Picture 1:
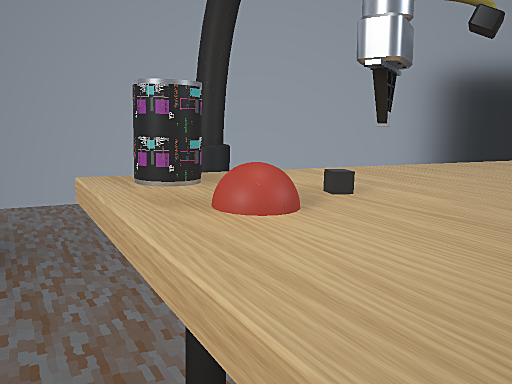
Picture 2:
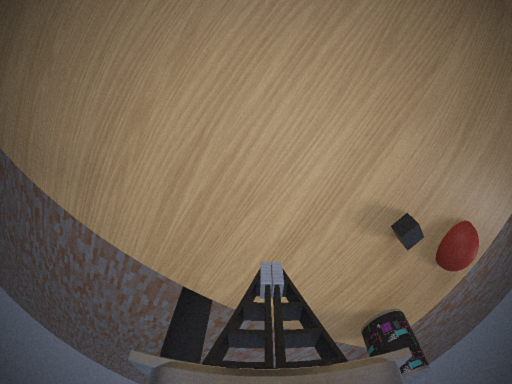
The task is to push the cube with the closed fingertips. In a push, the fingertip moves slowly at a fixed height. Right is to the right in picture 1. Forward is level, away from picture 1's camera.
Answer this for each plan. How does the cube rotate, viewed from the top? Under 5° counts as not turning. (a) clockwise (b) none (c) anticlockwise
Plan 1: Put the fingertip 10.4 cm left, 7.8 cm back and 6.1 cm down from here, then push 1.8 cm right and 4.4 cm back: c
